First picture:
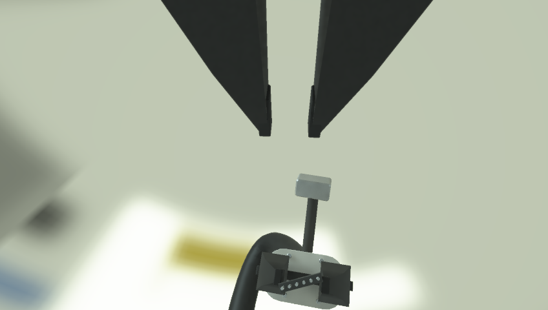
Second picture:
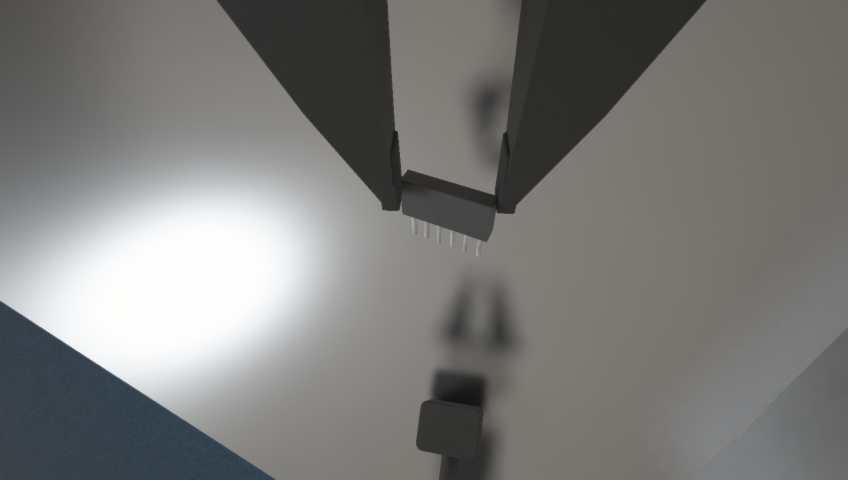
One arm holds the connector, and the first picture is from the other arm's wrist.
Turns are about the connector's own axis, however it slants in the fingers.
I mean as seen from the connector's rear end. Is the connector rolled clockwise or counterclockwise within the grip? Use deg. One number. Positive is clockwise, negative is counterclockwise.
22.4
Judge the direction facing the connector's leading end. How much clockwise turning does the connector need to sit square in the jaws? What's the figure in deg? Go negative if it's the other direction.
22.4
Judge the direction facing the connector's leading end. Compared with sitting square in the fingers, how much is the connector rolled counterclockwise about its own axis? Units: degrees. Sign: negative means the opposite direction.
22.4
